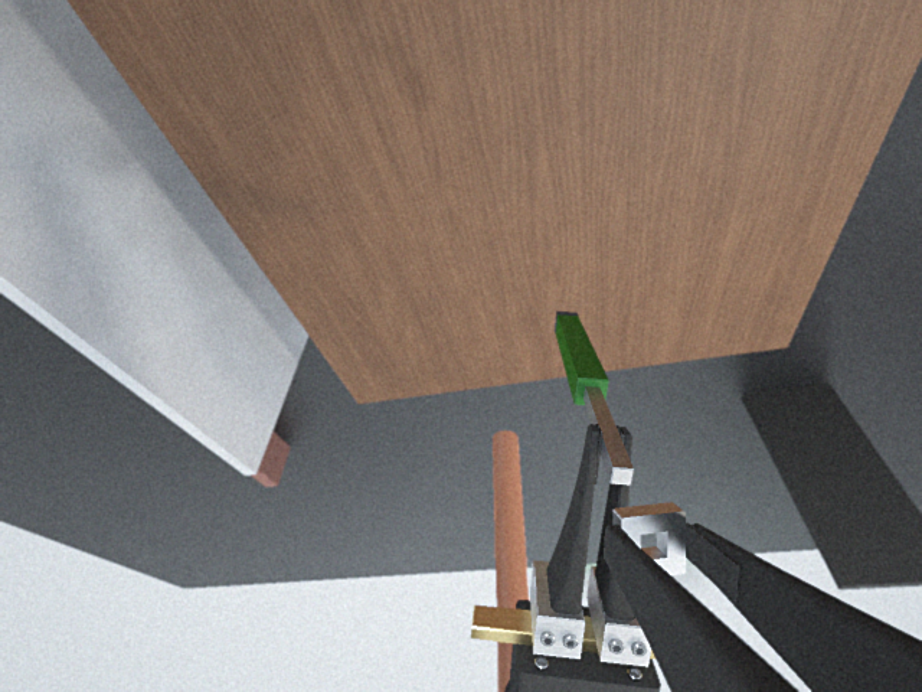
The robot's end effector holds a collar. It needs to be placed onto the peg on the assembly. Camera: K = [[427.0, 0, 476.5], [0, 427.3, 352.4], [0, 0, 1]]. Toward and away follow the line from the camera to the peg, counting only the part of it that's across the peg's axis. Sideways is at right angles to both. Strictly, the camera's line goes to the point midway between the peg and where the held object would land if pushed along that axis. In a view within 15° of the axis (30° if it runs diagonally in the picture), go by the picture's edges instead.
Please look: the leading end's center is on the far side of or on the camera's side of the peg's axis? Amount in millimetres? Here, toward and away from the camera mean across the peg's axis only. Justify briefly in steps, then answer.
Leading end at (643, 535), peg at (622, 477)
Gap along the axis ≈ 21.5 mm
Pushed straight on, it lands at (624, 482)
Its miss has a component of 5.6 px away from the camera
Scale that way ≈ 2.69 px/mm
Offset = 5.6 / 2.69 = 2.1 mm
Answer: 2.1 mm to the far side
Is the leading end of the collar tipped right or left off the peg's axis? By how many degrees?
16 deg left
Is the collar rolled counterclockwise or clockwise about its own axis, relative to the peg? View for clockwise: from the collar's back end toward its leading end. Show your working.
Across its leading end, its midline runs from (612, 538) to (673, 531)
Matched to the peg, that would run from (613, 535) to (673, 534)
So it's rolled about 6° counterclockwise
Answer: Counterclockwise
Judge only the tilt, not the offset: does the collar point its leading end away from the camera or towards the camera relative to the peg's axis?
Away
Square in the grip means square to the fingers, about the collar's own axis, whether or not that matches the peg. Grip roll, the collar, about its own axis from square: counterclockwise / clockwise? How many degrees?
6 deg counterclockwise
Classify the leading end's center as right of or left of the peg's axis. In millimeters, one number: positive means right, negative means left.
0.1
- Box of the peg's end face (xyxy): [611, 469, 632, 485]
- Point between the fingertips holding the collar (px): (650, 538)
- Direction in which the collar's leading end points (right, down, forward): [-0.11, -0.11, 0.99]
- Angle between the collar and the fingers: 1 deg
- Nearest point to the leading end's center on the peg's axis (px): (641, 529)
